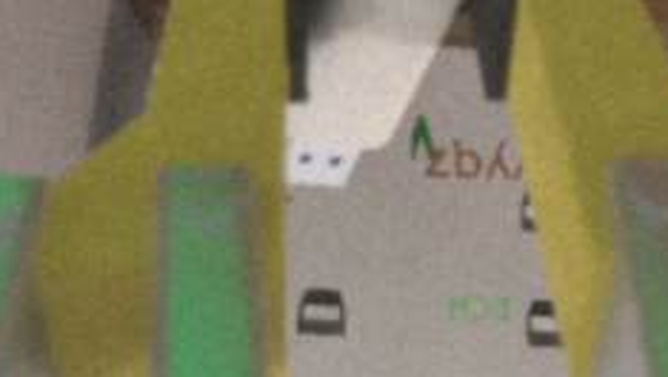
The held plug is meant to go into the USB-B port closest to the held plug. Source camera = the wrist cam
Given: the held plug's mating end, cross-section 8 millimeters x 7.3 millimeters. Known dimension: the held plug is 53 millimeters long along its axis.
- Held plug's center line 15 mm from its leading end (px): [338, 87]
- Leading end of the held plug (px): [307, 156]
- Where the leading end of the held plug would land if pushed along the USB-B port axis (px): [322, 308]
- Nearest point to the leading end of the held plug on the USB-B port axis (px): [306, 160]
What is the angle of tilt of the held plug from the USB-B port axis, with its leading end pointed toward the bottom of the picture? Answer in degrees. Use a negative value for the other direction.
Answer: 12
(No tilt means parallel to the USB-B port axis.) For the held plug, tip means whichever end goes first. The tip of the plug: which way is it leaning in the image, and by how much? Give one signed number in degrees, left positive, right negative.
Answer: 15°
